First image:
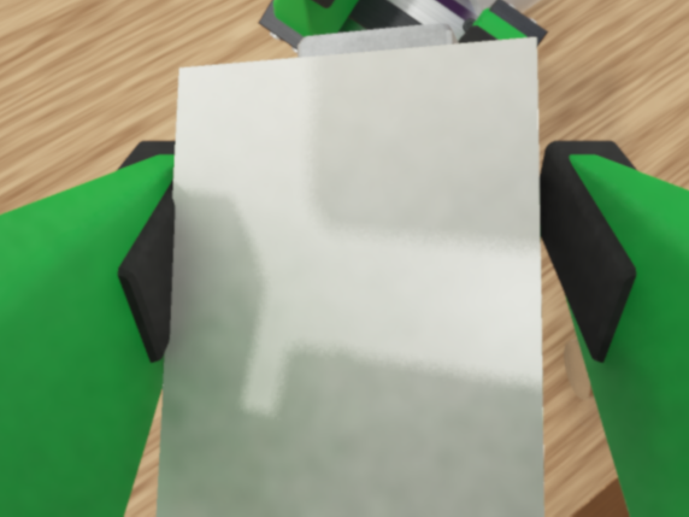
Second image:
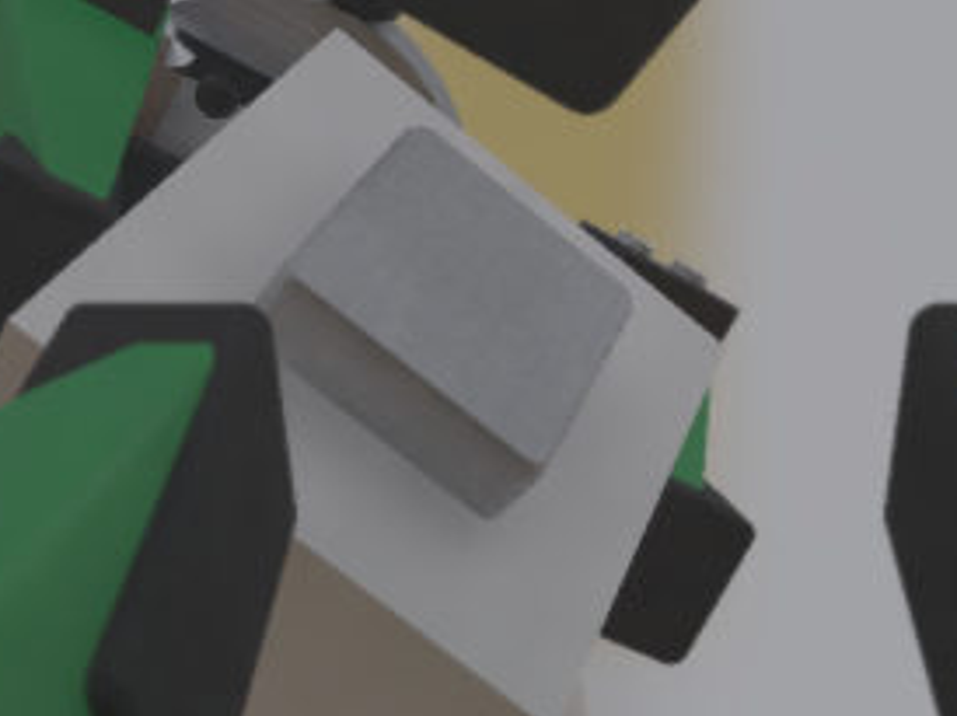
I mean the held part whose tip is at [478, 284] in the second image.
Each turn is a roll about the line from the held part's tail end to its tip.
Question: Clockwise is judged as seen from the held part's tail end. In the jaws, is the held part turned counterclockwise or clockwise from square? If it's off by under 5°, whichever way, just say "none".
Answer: Counterclockwise

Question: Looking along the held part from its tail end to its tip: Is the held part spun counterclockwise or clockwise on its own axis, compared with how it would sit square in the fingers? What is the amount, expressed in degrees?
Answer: Counterclockwise, 18.0°

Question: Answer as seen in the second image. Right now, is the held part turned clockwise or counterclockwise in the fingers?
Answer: Clockwise
